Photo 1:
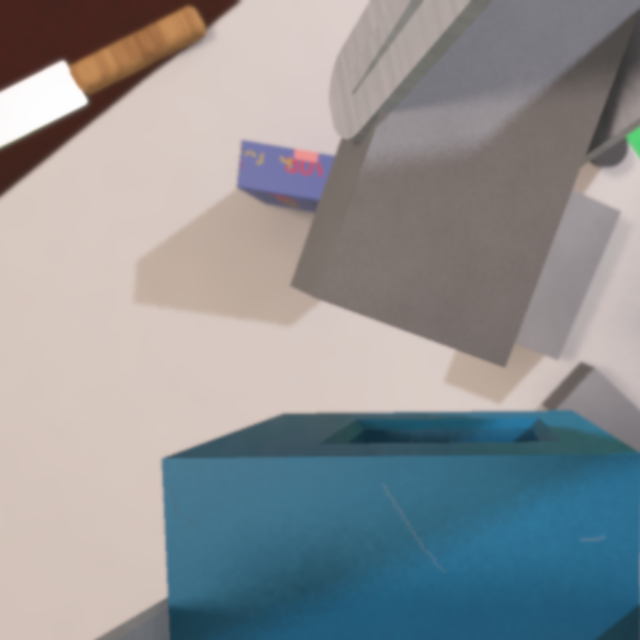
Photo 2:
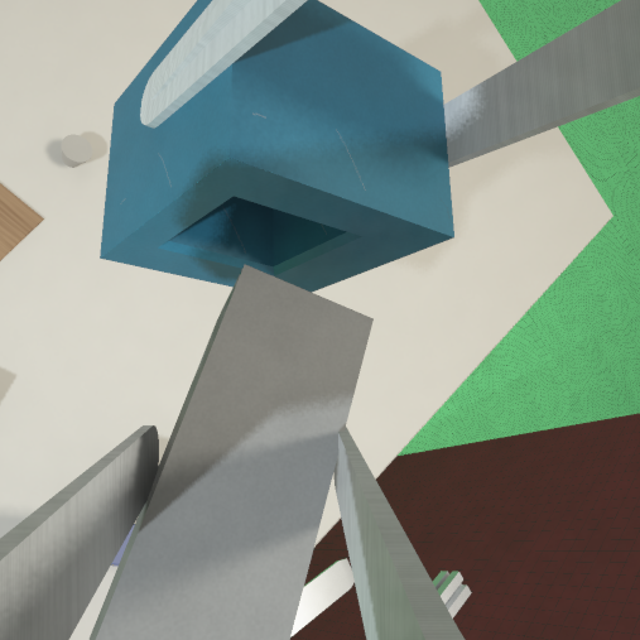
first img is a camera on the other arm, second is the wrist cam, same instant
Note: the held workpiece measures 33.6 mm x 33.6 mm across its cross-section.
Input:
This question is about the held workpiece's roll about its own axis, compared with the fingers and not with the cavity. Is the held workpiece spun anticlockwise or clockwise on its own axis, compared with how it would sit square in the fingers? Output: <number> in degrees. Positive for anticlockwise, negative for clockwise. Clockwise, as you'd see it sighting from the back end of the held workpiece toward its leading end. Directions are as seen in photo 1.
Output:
-17
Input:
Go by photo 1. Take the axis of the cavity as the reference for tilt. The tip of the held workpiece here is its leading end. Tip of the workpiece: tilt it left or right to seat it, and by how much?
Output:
Right by 21°
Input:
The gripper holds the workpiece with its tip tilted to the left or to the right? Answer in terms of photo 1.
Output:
The tip is tilted to the left.
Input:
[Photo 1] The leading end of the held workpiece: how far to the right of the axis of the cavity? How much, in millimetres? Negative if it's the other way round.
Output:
-10
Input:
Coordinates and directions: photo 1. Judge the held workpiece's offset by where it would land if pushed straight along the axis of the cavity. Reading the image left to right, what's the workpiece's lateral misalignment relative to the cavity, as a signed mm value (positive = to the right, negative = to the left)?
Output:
-10 mm
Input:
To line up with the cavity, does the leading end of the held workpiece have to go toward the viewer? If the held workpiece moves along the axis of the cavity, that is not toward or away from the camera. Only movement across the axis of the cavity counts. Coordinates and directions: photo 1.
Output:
no
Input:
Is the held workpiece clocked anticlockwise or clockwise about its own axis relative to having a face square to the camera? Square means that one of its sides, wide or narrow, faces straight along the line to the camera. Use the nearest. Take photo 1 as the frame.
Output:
anticlockwise
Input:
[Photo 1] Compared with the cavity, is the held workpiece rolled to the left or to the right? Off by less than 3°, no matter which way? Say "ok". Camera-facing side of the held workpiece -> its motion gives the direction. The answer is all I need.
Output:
right
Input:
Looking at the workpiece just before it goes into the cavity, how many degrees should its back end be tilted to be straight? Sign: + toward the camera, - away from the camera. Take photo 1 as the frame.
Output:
-2°
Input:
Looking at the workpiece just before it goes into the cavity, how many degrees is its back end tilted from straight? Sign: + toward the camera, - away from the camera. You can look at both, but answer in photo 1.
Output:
+2°
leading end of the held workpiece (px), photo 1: (390, 324)
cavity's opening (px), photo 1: (444, 429)
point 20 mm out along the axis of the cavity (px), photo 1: (443, 320)
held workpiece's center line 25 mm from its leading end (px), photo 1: (438, 192)
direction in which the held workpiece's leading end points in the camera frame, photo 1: [-0.35, 0.93, 0.09]
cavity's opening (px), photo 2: (257, 242)
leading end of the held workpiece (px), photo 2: (289, 318)
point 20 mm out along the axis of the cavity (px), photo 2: (256, 315)
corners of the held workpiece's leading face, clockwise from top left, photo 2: (244, 263), (373, 318), (326, 362), (218, 317)
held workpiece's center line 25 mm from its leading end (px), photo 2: (260, 405)
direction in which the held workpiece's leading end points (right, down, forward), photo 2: [0.29, -0.83, 0.47]
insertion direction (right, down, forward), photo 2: [0.00, -0.96, 0.28]
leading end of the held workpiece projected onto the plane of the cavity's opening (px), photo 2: (289, 248)
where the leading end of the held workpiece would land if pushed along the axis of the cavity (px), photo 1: (392, 430)
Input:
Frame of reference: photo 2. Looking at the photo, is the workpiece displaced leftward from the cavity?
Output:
No
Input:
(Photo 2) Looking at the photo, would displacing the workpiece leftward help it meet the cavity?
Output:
Yes
